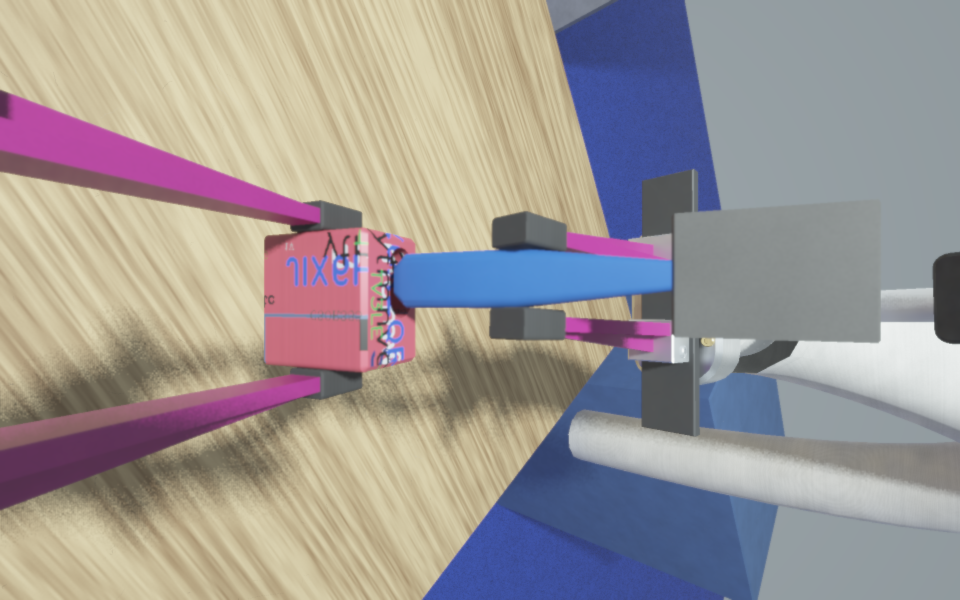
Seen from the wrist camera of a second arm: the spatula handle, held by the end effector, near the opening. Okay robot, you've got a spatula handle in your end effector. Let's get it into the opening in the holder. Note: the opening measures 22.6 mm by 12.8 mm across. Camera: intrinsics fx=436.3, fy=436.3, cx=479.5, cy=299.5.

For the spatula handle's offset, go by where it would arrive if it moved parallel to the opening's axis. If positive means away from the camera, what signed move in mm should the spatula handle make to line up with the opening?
+2 mm
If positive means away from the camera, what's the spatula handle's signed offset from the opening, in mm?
-2 mm
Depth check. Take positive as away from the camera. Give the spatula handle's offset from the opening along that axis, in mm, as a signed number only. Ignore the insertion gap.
-2
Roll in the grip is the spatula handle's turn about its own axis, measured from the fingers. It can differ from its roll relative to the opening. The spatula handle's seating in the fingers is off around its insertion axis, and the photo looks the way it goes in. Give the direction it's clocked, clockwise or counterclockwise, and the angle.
counterclockwise, 4°
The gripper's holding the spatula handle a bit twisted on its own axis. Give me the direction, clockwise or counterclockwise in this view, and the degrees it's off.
Counterclockwise, 4°
